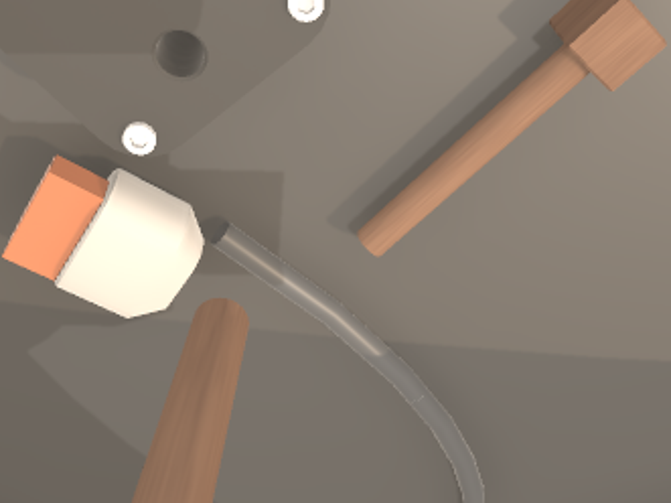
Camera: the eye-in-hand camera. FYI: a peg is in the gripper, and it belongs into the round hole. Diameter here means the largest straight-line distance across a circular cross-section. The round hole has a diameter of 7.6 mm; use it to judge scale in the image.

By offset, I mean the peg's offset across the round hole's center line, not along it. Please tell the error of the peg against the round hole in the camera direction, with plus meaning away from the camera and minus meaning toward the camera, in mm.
+19.0 mm

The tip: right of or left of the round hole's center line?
right

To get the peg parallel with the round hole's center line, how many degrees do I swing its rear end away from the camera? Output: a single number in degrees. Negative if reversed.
9

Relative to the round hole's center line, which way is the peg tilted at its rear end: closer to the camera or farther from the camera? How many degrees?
closer, 9°

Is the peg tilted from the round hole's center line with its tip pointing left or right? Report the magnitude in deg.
right, 6°

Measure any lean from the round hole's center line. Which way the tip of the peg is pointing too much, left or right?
It points too much to the right.

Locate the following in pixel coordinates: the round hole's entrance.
[179, 55]

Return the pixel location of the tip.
[221, 322]

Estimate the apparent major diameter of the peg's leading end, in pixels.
55 px

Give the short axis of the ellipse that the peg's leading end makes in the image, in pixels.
47 px

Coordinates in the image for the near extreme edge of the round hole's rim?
[182, 32]

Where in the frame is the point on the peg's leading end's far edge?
[216, 345]

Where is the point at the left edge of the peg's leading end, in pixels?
[194, 316]

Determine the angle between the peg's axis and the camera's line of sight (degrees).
31°

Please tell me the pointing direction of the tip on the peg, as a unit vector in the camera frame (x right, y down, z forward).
[0.03, -0.43, 0.90]

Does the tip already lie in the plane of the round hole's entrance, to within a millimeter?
no

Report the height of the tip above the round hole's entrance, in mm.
39.7 mm

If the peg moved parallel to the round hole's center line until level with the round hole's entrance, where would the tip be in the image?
[234, 172]

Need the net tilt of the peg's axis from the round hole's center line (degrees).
11°
